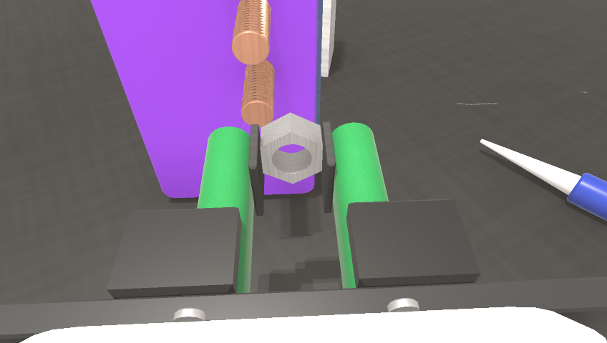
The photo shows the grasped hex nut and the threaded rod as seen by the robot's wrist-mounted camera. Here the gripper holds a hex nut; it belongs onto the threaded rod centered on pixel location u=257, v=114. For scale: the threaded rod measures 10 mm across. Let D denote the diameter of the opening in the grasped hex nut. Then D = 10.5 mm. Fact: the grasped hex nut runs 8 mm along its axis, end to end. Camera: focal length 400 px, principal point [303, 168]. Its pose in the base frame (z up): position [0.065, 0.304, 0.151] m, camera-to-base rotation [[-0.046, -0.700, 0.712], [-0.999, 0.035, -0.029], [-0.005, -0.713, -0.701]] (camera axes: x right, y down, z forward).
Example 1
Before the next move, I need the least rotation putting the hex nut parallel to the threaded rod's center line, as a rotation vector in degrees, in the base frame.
[0, -1, 0]

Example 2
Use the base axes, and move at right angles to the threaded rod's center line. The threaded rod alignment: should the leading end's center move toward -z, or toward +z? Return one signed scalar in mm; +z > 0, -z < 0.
0.6

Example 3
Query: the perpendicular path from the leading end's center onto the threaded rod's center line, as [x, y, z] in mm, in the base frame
[0.0, 9.7, 0.6]

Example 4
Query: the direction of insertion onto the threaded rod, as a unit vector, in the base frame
[1.00, 0.00, 0.00]

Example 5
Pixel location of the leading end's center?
[291, 138]

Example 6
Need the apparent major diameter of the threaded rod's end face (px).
33

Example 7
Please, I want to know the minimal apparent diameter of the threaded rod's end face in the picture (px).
26

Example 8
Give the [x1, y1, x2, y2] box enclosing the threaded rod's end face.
[241, 101, 273, 127]

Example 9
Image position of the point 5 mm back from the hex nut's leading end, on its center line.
[291, 150]

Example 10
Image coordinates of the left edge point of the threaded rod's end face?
[241, 114]

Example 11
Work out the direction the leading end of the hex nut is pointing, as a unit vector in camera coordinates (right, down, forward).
[-0.05, -0.69, 0.72]

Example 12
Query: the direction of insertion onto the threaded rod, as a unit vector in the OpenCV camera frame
[-0.05, -0.70, 0.71]

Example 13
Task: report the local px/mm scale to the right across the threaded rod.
3.4

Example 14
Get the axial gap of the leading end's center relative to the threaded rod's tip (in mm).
10.8

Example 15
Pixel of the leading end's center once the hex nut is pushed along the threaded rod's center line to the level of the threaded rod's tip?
[290, 115]
